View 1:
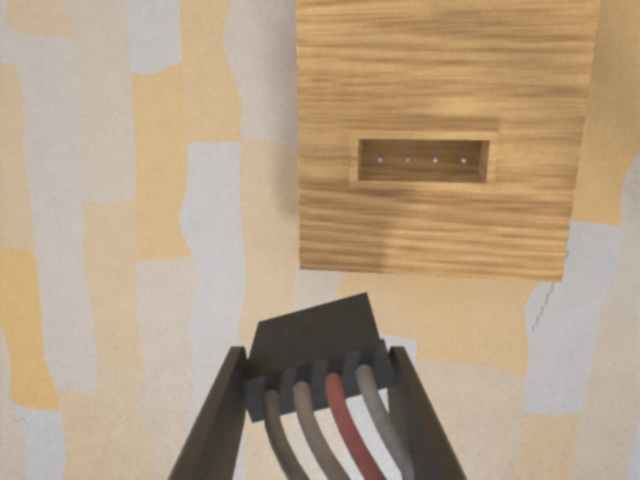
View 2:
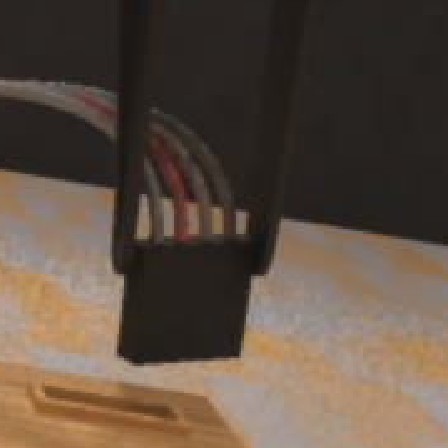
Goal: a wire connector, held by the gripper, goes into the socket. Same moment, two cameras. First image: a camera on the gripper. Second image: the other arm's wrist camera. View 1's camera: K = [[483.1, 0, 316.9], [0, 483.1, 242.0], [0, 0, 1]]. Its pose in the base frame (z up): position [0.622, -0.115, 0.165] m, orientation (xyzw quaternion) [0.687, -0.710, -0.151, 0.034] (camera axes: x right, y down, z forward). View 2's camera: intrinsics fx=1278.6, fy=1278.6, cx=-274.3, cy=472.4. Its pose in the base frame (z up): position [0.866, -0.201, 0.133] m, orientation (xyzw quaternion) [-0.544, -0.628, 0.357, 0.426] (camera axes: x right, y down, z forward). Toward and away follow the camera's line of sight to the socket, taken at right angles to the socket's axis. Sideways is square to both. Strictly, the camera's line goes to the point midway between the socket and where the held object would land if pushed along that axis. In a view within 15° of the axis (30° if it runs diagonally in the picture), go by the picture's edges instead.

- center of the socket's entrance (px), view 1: (421, 161)
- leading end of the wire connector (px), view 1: (317, 322)
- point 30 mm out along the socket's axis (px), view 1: (430, 179)
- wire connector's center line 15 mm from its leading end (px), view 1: (317, 351)
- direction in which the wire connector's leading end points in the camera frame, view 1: [0.00, -0.26, 0.97]
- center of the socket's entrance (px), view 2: (109, 402)
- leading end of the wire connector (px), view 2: (178, 357)
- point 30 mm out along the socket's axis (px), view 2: (148, 262)
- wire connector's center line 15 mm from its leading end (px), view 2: (186, 294)
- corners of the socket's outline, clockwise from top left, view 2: (40, 384), (170, 406), (180, 421), (46, 398)
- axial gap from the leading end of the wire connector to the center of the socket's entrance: 0.23 cm
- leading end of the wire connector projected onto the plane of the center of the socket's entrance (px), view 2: (175, 366)
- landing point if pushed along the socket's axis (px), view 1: (318, 318)
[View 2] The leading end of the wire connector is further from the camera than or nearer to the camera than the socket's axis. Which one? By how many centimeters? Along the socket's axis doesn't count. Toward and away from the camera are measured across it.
4.32 cm further
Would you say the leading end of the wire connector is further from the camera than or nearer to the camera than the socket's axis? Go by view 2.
further
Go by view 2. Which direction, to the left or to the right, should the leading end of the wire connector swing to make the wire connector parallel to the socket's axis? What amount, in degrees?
8.7° left
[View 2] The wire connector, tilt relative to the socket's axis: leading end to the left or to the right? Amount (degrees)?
8.7° right
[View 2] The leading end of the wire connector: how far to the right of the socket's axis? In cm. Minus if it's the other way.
1.14
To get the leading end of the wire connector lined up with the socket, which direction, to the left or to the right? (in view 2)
left
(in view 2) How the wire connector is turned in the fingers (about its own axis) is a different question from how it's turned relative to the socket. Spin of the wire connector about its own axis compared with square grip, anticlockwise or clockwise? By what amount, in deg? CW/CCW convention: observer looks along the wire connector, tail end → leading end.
16.6° anticlockwise
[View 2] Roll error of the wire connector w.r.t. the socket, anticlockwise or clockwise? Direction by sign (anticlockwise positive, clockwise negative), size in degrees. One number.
16.6
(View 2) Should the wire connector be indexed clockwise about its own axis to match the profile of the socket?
yes
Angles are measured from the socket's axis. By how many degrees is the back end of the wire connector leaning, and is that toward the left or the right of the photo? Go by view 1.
8.9°, toward the right.
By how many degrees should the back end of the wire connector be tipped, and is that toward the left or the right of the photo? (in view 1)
8.9°, toward the left.
